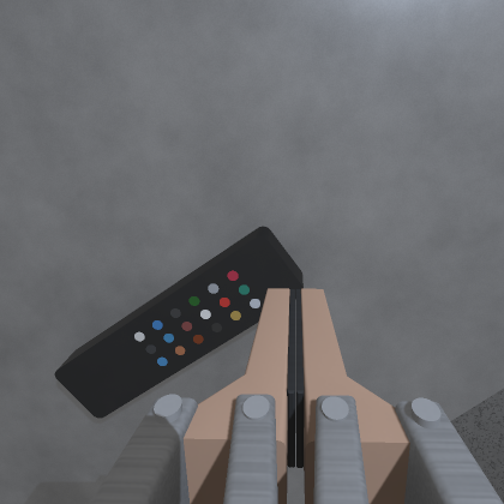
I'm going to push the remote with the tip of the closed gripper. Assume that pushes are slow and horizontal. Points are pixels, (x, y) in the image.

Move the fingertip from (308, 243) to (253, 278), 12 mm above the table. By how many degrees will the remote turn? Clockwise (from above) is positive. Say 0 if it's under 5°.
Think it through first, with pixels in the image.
In the image, it goes mostly left.
The center of mass is at (178, 325).
The push's line passes through the center of mass.
Pushing left, through the center of mass, slides it with almost no turn.
Answer: 0
